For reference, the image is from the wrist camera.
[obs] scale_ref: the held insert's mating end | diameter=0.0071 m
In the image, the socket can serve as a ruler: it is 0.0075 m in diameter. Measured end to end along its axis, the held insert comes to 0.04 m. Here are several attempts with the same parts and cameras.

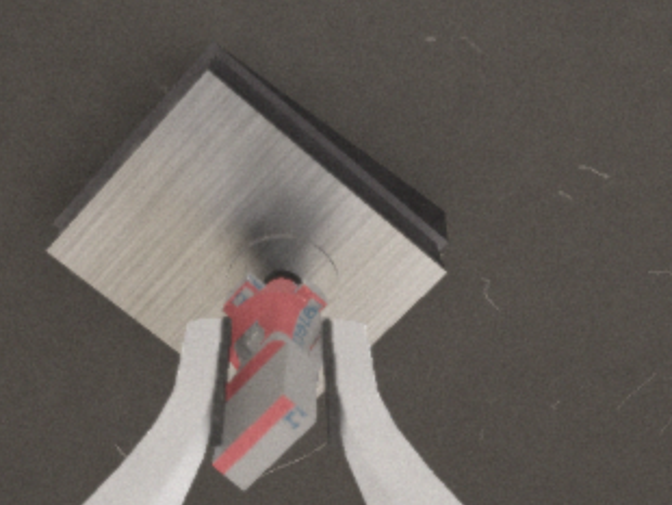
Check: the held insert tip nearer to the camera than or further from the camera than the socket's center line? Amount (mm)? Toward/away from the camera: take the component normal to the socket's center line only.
0.0 mm
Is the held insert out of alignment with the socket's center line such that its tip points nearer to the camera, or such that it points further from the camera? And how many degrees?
further, 3°
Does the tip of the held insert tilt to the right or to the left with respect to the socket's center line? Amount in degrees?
right, 2°
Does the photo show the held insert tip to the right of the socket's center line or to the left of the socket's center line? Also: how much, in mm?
0.0 mm
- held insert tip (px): (282, 297)
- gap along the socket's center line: 2.7 mm

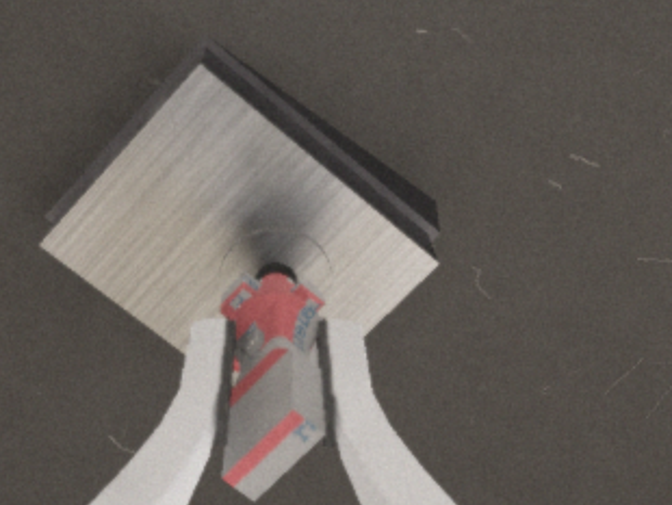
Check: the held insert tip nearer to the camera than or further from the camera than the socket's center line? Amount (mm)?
0.0 mm
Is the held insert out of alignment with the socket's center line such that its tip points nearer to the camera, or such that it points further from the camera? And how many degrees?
0°
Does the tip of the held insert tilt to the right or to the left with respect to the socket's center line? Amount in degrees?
0°
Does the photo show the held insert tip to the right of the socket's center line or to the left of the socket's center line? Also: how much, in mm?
0.0 mm
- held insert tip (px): (275, 292)
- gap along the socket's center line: 3.4 mm

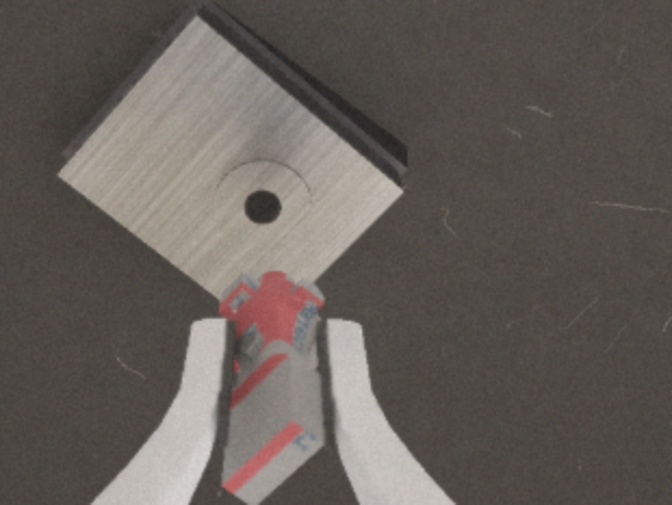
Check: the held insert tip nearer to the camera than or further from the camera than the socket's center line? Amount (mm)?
further, 1.9 mm
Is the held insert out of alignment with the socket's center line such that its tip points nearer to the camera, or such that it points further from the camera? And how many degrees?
nearer, 2°
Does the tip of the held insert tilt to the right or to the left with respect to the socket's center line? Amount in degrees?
0°
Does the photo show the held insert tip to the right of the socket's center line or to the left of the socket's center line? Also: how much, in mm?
right, 2.8 mm
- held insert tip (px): (275, 288)
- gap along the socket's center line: 28.1 mm

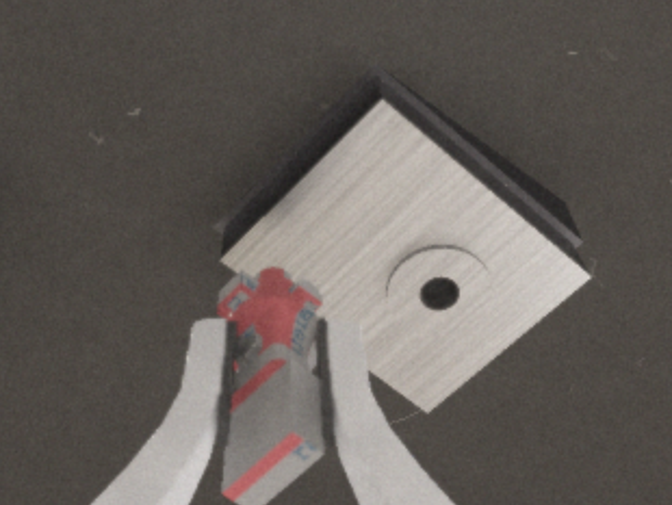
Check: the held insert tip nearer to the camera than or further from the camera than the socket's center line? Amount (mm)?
nearer, 14.6 mm
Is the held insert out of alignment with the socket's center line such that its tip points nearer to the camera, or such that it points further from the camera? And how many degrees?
nearer, 1°
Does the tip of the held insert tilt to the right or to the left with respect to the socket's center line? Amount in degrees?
0°
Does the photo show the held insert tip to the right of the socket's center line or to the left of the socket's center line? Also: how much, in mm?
left, 28.6 mm
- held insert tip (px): (273, 284)
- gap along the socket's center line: 11.7 mm

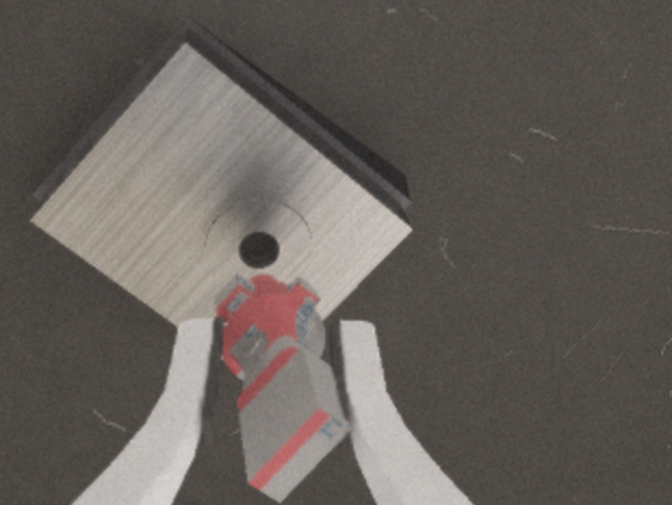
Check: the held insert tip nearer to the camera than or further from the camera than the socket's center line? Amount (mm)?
further, 1.5 mm
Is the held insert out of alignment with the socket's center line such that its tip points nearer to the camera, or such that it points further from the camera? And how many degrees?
0°
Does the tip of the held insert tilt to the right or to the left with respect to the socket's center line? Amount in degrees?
left, 4°
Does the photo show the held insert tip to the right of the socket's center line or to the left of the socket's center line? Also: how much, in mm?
right, 0.1 mm
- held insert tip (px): (262, 292)
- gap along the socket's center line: 12.1 mm

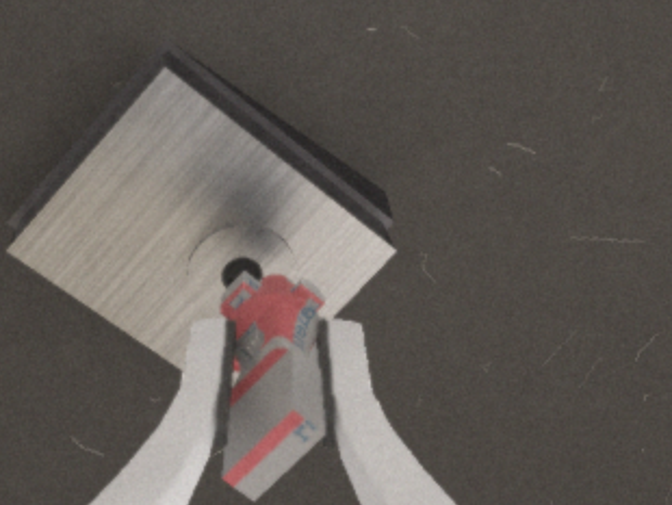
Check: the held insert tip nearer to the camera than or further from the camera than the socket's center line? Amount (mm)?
nearer, 0.8 mm
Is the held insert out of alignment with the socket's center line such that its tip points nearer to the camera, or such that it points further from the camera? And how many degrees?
further, 1°
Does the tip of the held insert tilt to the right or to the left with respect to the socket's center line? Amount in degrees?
right, 6°
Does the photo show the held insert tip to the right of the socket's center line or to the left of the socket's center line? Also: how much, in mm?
right, 5.3 mm
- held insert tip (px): (275, 292)
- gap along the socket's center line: 8.8 mm

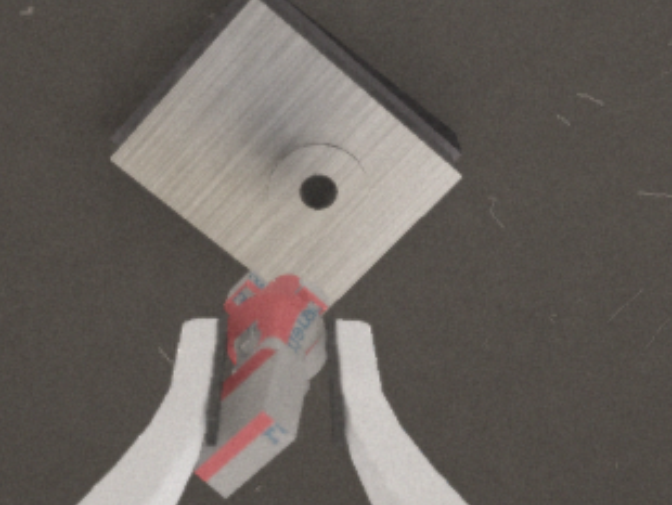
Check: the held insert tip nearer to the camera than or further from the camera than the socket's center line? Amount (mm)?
further, 6.5 mm
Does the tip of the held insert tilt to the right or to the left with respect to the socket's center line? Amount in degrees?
right, 8°
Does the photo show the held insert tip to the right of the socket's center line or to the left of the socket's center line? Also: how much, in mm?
left, 6.1 mm
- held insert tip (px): (289, 292)
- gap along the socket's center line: 26.2 mm

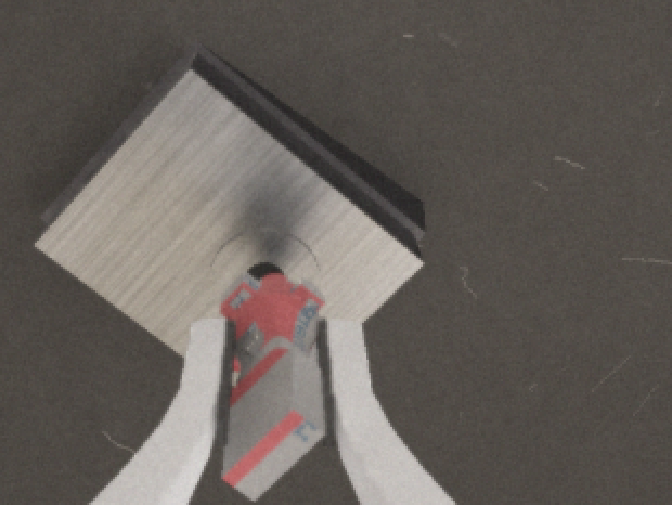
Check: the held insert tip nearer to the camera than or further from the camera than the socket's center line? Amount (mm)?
nearer, 1.8 mm
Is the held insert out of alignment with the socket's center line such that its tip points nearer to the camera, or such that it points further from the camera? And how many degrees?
0°
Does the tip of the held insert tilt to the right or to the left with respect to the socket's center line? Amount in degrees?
0°
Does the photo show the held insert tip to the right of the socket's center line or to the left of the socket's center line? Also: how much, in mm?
right, 1.9 mm
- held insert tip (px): (275, 292)
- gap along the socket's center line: 6.9 mm
